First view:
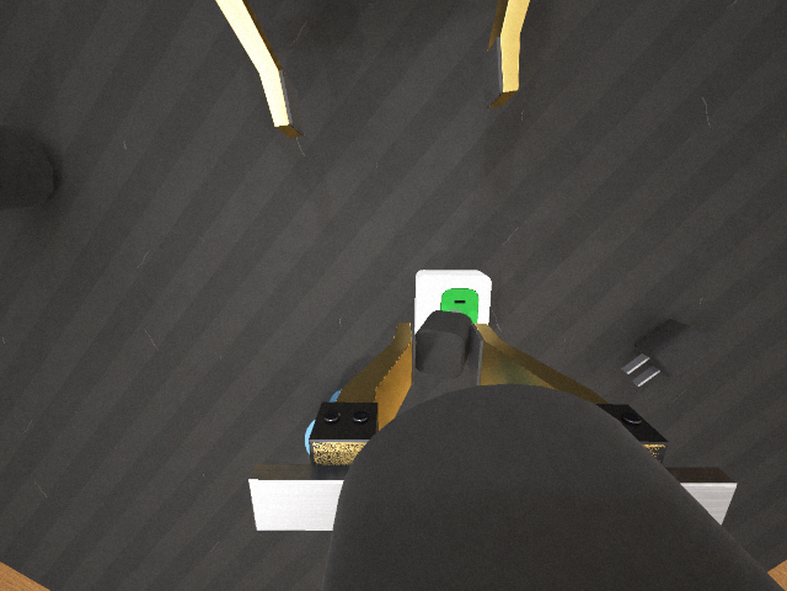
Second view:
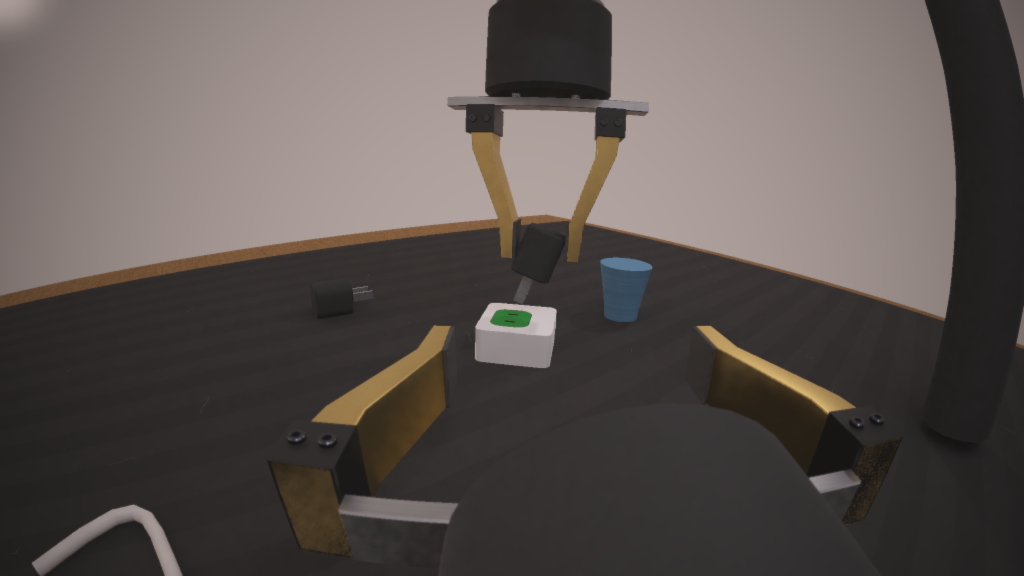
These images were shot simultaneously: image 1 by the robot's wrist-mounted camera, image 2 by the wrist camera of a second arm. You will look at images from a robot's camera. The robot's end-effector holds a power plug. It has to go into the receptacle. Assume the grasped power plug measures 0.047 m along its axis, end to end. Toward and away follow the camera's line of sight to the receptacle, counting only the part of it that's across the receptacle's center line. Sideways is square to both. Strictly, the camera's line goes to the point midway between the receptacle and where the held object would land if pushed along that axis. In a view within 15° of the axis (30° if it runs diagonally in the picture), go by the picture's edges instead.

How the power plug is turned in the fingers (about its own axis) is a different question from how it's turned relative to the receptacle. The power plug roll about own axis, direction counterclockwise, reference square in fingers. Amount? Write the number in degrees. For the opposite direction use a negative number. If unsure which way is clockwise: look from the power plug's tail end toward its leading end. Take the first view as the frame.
-0.2
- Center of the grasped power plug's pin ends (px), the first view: [455, 320]
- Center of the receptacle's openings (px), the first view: [459, 311]
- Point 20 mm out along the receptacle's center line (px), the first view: [465, 321]
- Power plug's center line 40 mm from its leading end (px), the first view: [440, 348]
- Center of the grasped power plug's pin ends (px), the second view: [519, 299]
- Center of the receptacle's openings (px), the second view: [511, 317]
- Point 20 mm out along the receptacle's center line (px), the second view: [512, 287]
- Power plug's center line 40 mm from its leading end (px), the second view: [544, 241]
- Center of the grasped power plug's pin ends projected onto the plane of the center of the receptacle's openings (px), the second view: [518, 317]
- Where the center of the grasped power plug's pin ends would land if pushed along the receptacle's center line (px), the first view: [452, 314]
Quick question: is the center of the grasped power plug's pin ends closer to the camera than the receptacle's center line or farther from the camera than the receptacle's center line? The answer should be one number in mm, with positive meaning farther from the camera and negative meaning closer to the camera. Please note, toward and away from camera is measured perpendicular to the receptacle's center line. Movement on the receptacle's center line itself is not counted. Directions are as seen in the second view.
1.4
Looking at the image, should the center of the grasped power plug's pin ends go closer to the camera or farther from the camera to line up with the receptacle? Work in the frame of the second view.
Closer
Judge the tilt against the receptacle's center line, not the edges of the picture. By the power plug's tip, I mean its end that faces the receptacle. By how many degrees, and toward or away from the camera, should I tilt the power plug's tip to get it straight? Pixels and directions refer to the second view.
2.2 degrees, away from the camera.
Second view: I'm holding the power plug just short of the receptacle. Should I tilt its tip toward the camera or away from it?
Away from the camera.
